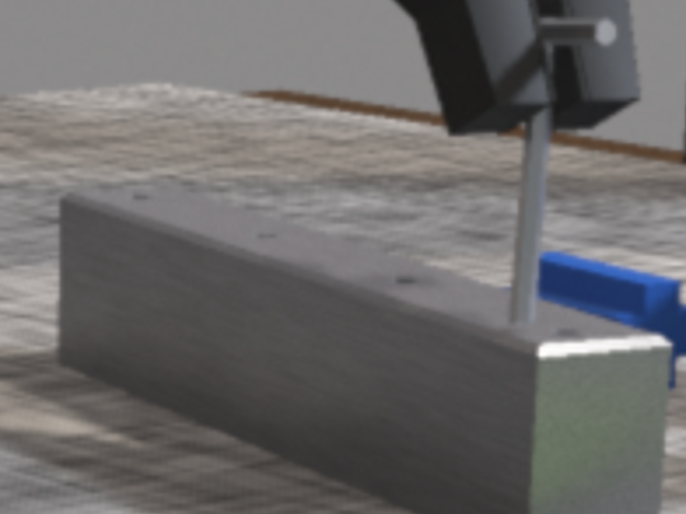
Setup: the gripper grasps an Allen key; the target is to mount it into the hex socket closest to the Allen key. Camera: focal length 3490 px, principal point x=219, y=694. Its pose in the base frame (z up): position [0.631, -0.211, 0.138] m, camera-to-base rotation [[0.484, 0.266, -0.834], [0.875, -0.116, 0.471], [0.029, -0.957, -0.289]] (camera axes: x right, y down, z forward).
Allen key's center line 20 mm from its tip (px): x=532, y=196
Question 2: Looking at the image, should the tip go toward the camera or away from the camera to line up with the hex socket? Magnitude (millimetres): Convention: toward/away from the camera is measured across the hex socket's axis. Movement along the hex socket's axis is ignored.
Hard to tell from this view: probably between 0.0 mm and 13.0 mm away. I'd look again from closer, or from another side.
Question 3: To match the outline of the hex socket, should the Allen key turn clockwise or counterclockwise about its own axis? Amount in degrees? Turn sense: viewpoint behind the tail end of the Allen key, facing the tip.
Unclear from this view: somewhere between 16.0 degrees clockwise and 46.0 degrees counterclockwise. I'd look again from closer, or from another side.
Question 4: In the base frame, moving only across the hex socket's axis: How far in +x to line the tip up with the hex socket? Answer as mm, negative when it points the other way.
2.4
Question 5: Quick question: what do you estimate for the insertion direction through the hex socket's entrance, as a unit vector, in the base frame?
[0.00, 0.00, -1.00]
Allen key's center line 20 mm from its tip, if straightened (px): x=528, y=198
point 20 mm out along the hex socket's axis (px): x=573, y=206
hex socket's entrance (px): x=565, y=331
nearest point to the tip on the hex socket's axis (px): x=566, y=323
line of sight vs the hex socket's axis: 79.4 degrees
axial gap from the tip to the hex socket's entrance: 1.3 mm
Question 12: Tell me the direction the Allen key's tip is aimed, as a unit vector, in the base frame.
[0.10, -0.11, -0.99]
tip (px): x=521, y=323
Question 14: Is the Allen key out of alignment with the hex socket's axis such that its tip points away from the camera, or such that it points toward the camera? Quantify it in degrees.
8.2 degrees toward
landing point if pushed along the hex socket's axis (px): x=520, y=332
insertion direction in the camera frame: [-0.03, 0.96, 0.29]
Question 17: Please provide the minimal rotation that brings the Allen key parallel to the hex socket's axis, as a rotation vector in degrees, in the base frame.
[6, 6, 0]
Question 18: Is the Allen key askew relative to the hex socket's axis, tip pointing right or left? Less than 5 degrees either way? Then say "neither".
neither
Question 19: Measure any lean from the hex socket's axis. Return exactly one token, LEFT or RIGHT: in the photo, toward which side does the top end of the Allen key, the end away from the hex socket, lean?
RIGHT
